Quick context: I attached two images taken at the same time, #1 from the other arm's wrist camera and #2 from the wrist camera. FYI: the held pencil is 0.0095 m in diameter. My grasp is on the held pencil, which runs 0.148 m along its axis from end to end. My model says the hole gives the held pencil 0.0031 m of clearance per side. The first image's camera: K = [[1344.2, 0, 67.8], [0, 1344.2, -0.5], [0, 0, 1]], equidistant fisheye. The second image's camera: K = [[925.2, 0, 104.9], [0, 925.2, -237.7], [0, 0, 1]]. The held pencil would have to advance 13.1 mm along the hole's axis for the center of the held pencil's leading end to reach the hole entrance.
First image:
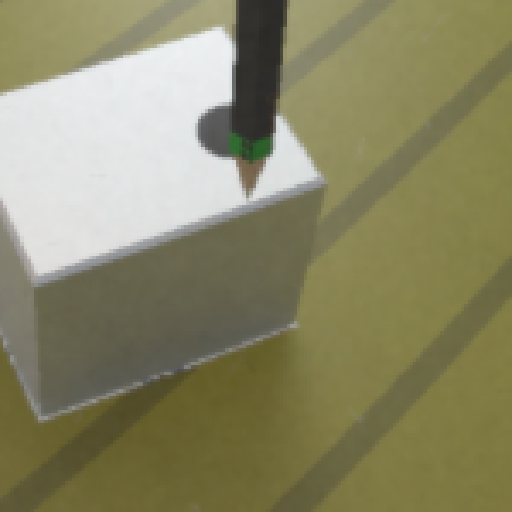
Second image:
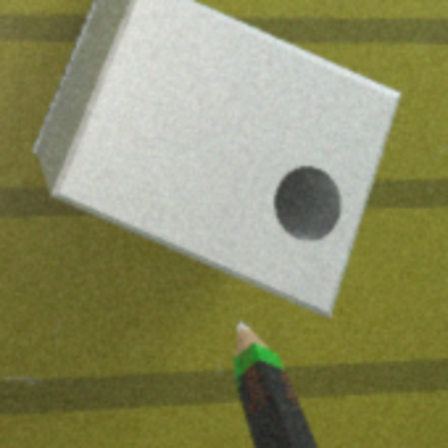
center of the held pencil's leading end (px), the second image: (241, 325)
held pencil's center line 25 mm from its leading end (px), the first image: (252, 128)
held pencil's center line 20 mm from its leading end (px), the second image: (257, 369)
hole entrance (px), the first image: (231, 131)
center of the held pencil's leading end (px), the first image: (247, 197)
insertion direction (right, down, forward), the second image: [-0.13, 0.23, 0.96]
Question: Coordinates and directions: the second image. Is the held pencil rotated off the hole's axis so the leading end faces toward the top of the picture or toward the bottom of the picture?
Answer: up
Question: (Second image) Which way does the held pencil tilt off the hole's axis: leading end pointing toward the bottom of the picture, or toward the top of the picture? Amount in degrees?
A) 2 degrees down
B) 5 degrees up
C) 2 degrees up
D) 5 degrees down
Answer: C
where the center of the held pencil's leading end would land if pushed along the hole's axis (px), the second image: (224, 303)
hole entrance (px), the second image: (308, 203)
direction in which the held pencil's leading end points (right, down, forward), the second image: [0.00, 0.20, 0.98]
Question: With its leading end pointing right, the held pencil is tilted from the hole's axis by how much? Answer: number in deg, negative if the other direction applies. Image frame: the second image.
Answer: +7
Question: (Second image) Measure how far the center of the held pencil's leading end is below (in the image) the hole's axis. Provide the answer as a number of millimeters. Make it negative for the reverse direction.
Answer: +19.4
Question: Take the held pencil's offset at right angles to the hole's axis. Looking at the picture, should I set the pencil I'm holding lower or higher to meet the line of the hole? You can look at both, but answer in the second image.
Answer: higher
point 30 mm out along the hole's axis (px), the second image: (361, 239)
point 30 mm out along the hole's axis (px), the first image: (243, 36)
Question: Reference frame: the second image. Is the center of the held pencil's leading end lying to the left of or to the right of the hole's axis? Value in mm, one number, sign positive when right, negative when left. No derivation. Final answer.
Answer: -19.7
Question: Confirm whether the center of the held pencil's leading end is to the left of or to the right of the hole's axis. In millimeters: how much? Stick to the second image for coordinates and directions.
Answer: left, 19.7 mm
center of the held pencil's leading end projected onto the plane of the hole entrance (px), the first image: (241, 235)
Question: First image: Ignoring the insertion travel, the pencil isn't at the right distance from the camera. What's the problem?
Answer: It's too close to the camera.
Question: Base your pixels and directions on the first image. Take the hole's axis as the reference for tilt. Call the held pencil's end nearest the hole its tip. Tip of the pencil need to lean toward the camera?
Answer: Yes
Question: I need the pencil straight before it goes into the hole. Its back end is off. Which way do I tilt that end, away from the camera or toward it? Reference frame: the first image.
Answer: Away from the camera.
